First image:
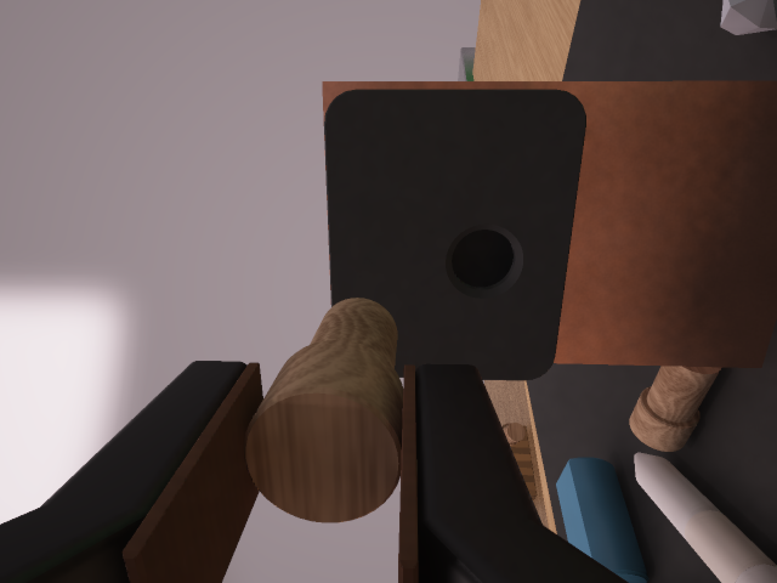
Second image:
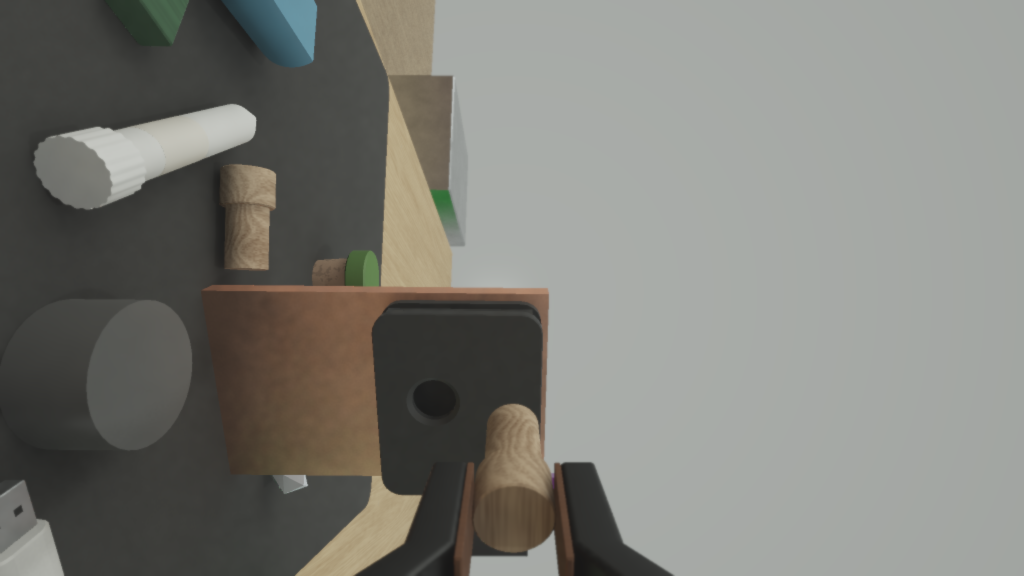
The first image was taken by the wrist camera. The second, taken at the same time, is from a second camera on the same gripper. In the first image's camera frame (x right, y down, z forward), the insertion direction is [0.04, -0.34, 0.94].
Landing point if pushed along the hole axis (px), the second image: (512, 384)
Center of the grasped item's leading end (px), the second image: (512, 426)
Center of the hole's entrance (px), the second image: (433, 402)

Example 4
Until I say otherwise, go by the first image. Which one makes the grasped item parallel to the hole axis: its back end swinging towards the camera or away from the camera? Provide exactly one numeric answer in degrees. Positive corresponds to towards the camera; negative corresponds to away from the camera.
-2
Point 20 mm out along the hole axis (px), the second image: (424, 431)
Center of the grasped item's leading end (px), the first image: (358, 334)

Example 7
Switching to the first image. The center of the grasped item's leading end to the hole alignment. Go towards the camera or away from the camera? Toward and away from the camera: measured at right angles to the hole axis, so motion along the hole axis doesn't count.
Towards

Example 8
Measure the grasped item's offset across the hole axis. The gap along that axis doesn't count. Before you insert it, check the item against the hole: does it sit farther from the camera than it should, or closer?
Farther
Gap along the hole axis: 28.7 mm
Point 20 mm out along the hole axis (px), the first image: (498, 288)

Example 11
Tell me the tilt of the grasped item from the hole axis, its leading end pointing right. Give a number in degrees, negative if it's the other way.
0
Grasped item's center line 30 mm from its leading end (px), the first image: (334, 418)
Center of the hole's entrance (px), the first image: (484, 262)
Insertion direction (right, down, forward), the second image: [0.00, -0.28, 0.96]
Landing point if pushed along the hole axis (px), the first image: (370, 287)
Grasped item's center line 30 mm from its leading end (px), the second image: (513, 492)

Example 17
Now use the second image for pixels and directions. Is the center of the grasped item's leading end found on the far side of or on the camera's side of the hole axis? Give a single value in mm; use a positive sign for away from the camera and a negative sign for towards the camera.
-11.7
